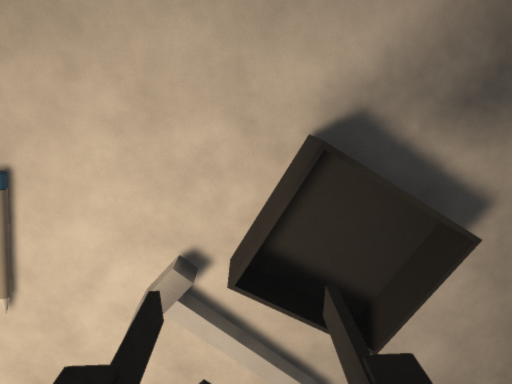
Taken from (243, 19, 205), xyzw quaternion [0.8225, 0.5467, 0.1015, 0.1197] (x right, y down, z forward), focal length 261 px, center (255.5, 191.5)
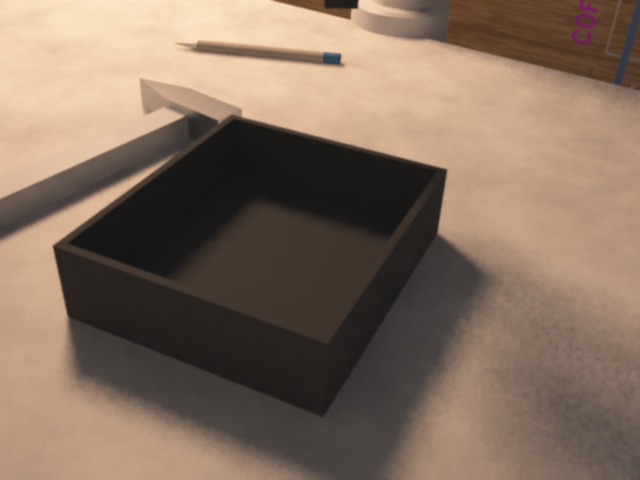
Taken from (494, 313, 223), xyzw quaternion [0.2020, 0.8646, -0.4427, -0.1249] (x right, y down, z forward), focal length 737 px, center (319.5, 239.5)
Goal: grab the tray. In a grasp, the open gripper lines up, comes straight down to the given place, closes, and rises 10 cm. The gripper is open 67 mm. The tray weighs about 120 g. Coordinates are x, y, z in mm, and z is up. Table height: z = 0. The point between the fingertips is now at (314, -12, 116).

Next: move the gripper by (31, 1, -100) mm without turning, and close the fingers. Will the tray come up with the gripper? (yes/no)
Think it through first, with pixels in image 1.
Open fingertips: (219, 245) and (302, 243)
Their height above the table: 17 mm
Way in: clear.
The fingers overlap it by 23 mm from their tips.
Width at the pads: 13 mm
Once gripped, the pads press on it head-on.
Weight: about 120 g
Center of mass: (341, 246), 78 mm horizontally from the middle of where it's gripped
The pads can hold that.
Answer: yes
